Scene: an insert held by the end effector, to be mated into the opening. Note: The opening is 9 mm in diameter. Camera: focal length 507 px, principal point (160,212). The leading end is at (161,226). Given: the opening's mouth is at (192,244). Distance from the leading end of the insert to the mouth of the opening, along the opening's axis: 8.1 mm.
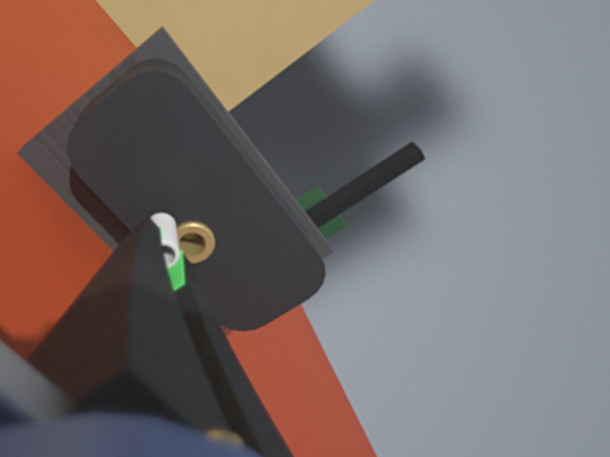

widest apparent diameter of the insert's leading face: 29 px
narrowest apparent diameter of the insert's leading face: 26 px
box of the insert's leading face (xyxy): [146, 213, 175, 239]
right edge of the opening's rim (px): (205,244)
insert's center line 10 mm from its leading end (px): (162,242)
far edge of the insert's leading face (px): (162,239)
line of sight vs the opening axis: 30°
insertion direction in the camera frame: [0.01, -0.44, 0.90]
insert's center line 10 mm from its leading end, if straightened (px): (161,242)
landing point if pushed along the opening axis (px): (161,214)
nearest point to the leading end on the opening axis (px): (193,257)
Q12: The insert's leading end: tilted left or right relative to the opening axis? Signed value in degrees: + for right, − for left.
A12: -2
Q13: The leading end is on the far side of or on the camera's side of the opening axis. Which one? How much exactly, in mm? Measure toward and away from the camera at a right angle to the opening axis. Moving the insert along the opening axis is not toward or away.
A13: camera's side, 11.4 mm
